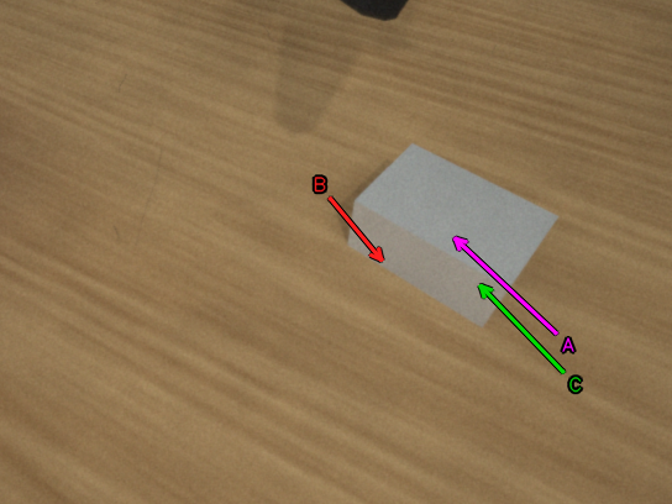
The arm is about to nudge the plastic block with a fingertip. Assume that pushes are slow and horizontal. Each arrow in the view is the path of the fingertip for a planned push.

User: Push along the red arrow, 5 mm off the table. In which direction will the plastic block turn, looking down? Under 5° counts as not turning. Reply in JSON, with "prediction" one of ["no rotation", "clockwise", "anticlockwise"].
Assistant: {"prediction": "anticlockwise"}
